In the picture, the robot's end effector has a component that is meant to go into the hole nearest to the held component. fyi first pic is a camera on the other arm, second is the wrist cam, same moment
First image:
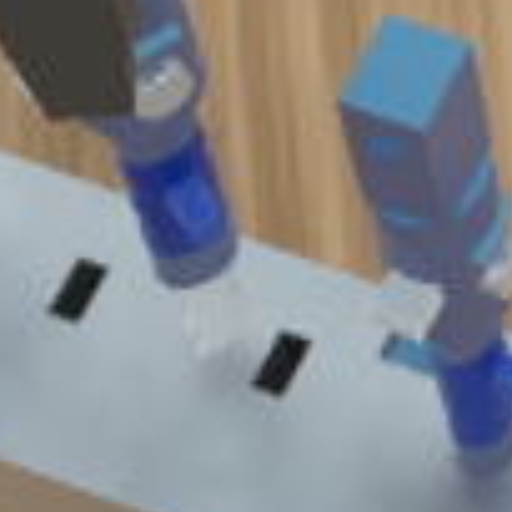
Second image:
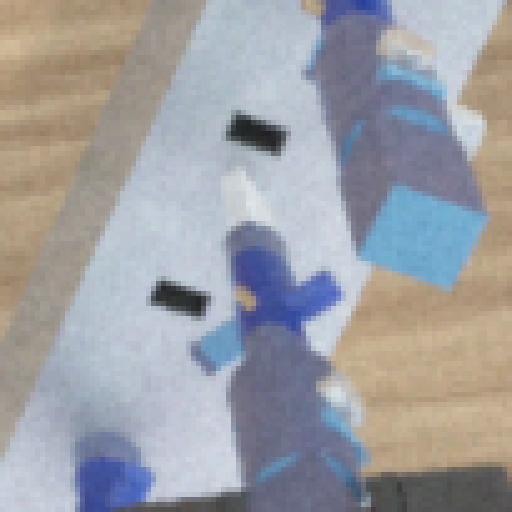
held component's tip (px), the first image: [222, 333]
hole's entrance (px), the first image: [281, 363]
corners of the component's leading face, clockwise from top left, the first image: [190, 340], [241, 309], [254, 327], [203, 358]
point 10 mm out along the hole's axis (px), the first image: [258, 289]
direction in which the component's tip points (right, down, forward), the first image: [0.04, 0.52, 0.85]
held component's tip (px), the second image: [244, 190]
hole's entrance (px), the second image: [256, 134]
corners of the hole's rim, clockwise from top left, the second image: [236, 113], [288, 131], [277, 154], [225, 136]
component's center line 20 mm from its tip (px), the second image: [269, 317]
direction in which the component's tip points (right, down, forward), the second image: [-0.09, -0.45, 0.89]
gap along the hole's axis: 2.2 mm
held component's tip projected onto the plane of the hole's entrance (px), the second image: [242, 177]
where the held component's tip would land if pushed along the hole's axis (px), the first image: [227, 350]
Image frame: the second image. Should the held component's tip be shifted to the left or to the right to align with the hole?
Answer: right
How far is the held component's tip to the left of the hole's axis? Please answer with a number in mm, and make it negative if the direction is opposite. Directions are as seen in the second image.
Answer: +1.8
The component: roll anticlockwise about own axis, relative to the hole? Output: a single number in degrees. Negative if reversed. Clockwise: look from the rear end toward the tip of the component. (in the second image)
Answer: -33
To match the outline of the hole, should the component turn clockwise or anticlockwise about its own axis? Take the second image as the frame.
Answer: anticlockwise
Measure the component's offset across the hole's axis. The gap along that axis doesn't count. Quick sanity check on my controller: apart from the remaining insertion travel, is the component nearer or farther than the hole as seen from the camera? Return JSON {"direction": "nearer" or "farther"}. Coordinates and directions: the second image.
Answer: {"direction": "farther"}
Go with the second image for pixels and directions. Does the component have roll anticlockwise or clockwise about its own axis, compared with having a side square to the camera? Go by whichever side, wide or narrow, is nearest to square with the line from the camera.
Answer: anticlockwise
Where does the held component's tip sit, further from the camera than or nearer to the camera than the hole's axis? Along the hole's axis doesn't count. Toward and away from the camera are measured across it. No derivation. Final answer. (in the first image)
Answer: further
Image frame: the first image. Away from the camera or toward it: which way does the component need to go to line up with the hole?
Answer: toward
